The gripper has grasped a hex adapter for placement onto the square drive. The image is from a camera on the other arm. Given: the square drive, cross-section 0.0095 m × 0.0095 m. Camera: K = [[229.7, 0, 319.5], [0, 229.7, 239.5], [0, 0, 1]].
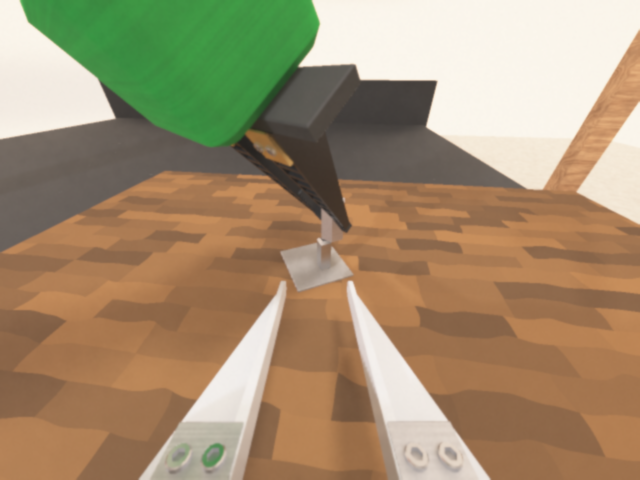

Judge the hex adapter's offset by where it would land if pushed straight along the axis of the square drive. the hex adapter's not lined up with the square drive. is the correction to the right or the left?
to the left
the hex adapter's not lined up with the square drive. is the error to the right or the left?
to the right
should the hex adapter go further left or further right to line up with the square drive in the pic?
further left
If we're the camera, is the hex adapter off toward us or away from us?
away from us
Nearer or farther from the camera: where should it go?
nearer
